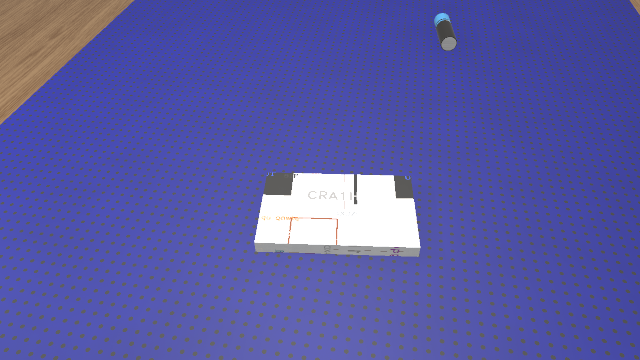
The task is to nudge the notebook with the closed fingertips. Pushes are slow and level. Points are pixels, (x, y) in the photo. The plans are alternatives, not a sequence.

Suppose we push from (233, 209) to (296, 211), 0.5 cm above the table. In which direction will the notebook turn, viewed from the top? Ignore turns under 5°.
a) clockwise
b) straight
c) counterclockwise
b

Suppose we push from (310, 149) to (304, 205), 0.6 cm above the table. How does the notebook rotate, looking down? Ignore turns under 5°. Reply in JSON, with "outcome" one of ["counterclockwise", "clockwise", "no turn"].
{"outcome": "counterclockwise"}

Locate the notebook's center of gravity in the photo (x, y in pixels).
(337, 211)
